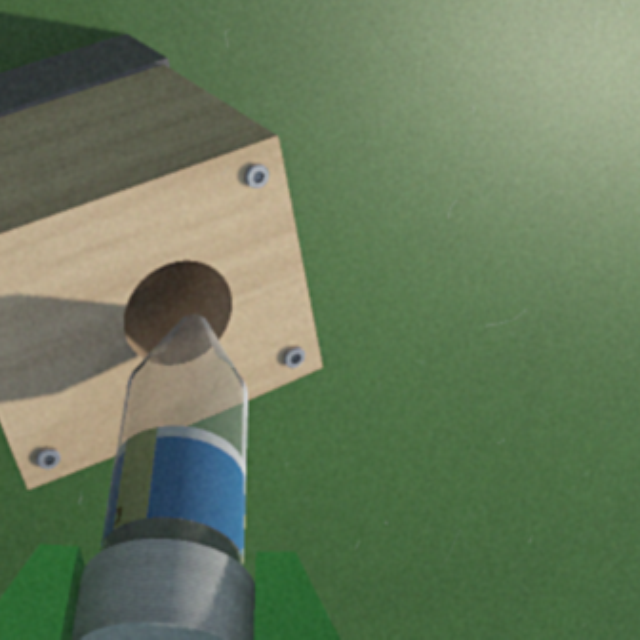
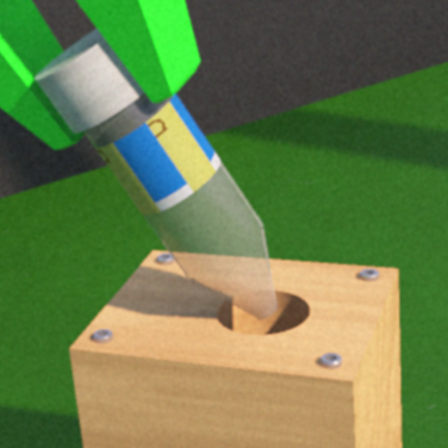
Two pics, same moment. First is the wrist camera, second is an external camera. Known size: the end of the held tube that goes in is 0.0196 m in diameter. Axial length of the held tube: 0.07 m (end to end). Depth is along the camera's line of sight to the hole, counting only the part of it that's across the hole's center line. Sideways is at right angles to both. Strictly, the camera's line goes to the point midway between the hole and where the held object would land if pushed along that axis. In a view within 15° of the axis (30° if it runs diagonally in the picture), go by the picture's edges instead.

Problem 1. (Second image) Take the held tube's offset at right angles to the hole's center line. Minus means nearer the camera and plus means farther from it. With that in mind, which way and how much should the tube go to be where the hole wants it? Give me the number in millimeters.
+3 mm

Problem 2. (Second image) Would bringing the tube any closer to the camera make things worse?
Yes

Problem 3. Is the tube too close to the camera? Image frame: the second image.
Yes.

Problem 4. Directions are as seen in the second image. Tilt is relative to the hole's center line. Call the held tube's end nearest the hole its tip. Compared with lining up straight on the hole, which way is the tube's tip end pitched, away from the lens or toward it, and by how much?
Toward the lens, 2°

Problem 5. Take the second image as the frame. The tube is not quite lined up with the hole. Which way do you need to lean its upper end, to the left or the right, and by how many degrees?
To the right, 28°

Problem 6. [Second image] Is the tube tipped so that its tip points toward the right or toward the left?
Its tip points toward the right.

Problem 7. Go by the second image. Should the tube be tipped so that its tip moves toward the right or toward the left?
Its tip should move toward the left.

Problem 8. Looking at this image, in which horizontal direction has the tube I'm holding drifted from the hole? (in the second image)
To the right.
